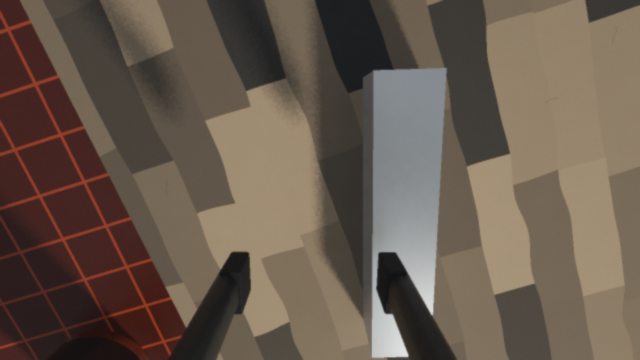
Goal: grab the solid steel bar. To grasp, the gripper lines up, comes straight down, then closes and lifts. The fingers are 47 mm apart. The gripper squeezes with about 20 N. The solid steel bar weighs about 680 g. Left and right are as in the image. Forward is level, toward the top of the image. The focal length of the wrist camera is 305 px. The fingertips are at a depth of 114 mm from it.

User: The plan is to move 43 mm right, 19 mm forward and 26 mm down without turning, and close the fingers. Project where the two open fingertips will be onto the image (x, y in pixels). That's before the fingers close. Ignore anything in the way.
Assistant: (358, 202) and (463, 202)

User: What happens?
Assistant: It's held firmly, and lifts cleanly.
